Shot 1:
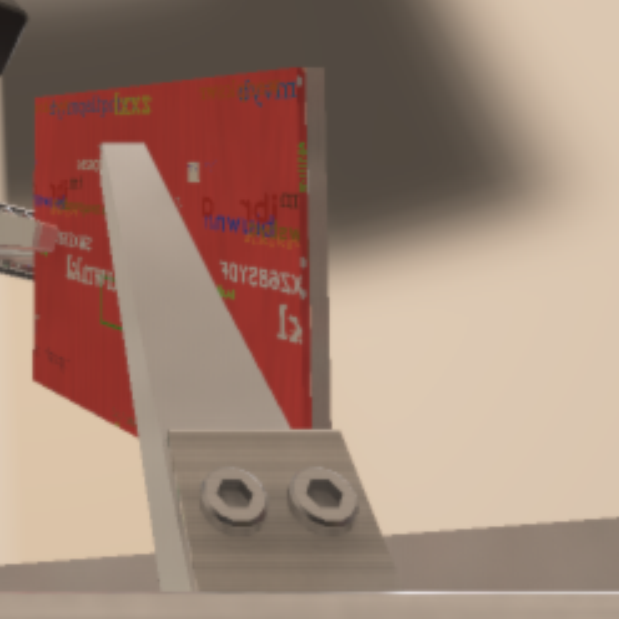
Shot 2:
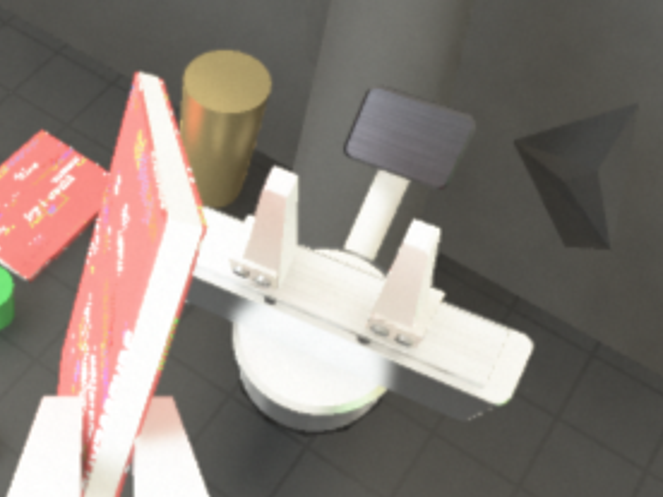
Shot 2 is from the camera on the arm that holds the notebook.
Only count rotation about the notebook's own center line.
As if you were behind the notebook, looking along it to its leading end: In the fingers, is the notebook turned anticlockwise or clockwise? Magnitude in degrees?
Clockwise, 14 degrees
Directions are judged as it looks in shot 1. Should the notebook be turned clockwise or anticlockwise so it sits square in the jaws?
Clockwise
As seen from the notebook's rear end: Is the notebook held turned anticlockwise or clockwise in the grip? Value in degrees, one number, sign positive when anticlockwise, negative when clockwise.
-14
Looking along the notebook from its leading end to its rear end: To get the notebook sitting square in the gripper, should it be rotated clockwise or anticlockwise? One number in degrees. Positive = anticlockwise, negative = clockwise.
-14
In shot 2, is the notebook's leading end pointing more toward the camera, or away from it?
Away
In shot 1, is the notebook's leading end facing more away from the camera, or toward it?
Toward
